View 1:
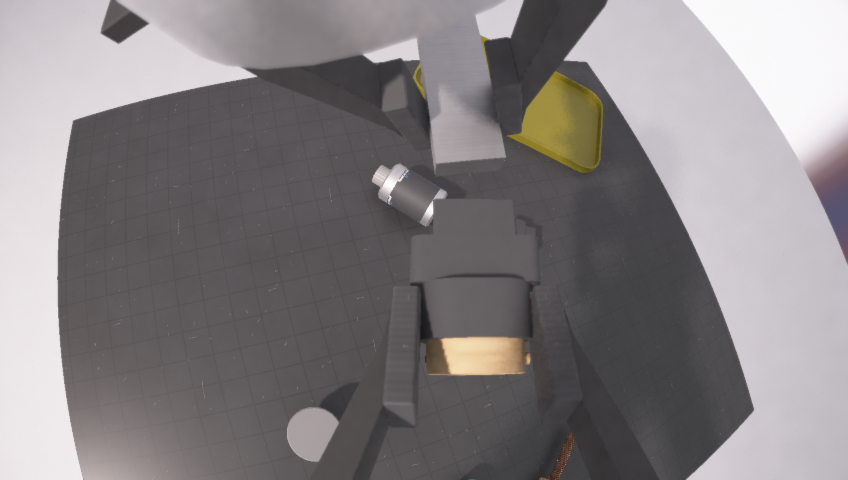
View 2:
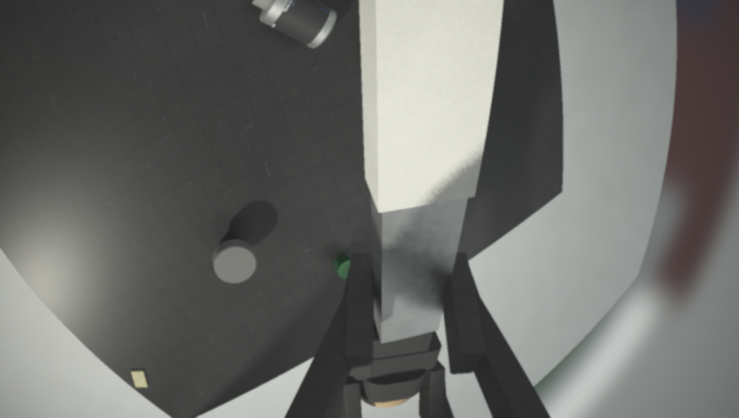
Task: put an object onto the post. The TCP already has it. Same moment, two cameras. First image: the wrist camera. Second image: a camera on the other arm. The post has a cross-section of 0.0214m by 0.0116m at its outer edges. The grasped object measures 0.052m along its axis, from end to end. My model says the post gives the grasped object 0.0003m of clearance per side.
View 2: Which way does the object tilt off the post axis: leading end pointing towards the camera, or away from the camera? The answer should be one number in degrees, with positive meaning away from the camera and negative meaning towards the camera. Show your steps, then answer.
Leading end at [399, 322]
50 mm back along its center line: [387, 387]
If it were straight, that would be at [394, 371]
The difference has a component of 17.0 px towards the camera
At about 1.74 px/mm, that's 17.0 / 1.74 = 9.8 mm
Its tail end leans asin(9.8 / 50) = 11° that way, so its leading end points away from the camera
So: 11
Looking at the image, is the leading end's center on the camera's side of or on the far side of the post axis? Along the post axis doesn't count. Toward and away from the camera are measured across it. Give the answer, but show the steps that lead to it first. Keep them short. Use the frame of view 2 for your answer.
View 2: leading end at [399, 322], post at [405, 323]
View 1: leading end at [472, 208], post at [469, 167]
Let g be the gap along the axis, d the offset away from view 2's camera, and s the offset to the right in view 2
s ≈ -2.6 mm
In view 2 it looks -0.2 mm out along the axis: 0.52 g - 0.85 d - 0.02 s = -0.2
In view 1 it looks 13.5 mm out along the axis: 0.94 g + 0.34 d - 0.07 s = 13.5
Solving: g = 11.5 mm, d = 7.3 mm
So: Far side
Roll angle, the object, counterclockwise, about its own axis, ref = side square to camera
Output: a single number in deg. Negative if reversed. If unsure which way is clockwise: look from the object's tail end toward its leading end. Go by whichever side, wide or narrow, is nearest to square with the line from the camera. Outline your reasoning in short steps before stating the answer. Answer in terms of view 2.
Across its leading end, its midline runs from [368, 326] to [428, 318]
Square to the camera, that would run from [368, 317] to [429, 327]
So it's rolled about 22° clockwise
So: -22
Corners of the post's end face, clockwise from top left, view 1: [436, 163], [505, 157], [499, 170], [435, 176]
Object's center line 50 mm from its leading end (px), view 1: [475, 366]
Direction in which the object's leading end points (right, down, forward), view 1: [0.01, -0.94, 0.34]
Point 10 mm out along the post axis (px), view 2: [404, 337]
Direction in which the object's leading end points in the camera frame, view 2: [0.06, -0.87, -0.49]
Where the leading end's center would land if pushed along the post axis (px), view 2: [400, 307]
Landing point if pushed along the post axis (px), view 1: [467, 175]
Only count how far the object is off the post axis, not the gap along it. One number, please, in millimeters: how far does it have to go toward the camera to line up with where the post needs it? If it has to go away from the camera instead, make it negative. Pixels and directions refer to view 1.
+7.8 mm
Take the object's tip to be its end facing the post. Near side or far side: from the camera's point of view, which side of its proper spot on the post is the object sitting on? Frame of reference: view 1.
Far side
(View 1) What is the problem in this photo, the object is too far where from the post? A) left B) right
A
